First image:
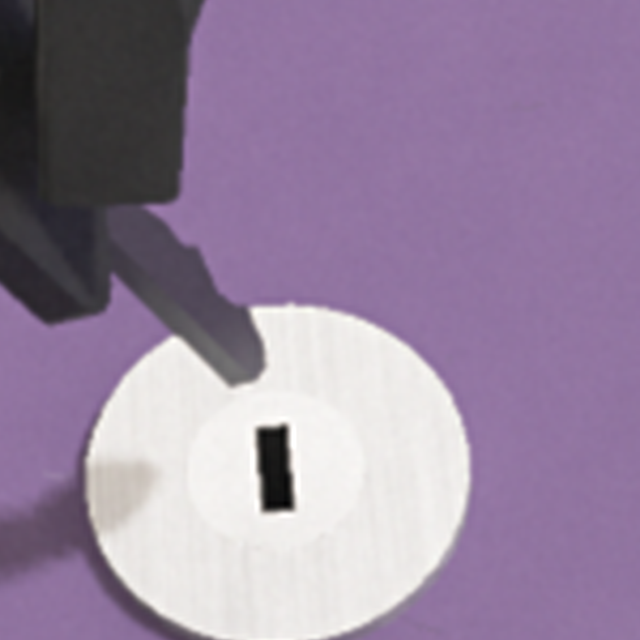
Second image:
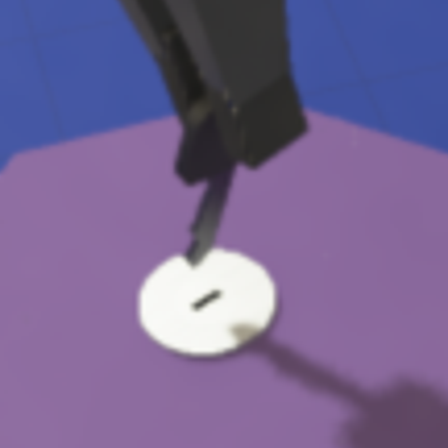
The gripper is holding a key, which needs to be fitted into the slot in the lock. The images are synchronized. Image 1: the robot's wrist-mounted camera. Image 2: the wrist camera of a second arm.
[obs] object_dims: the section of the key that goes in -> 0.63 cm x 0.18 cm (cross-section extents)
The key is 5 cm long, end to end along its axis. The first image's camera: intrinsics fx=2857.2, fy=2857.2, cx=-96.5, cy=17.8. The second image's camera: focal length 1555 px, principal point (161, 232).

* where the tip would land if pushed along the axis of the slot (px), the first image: (273, 443)
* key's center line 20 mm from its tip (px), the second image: (211, 199)
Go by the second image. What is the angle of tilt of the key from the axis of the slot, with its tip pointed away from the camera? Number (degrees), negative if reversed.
8
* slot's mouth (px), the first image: (274, 468)
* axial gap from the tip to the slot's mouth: 11.7 mm
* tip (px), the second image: (193, 264)
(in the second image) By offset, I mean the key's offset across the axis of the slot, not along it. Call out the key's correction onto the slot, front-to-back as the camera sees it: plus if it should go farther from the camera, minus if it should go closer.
+1.0 mm
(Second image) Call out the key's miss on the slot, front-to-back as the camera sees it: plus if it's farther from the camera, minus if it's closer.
-1.0 mm
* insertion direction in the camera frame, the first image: [0.21, 0.61, 0.77]
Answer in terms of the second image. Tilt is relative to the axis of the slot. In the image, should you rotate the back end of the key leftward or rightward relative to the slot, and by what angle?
Leftward, 14°
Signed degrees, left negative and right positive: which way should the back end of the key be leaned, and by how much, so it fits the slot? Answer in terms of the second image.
-14°
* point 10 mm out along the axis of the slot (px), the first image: (258, 395)
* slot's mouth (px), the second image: (206, 300)
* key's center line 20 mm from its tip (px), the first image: (141, 243)
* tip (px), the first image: (253, 357)
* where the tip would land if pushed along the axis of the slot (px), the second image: (198, 305)
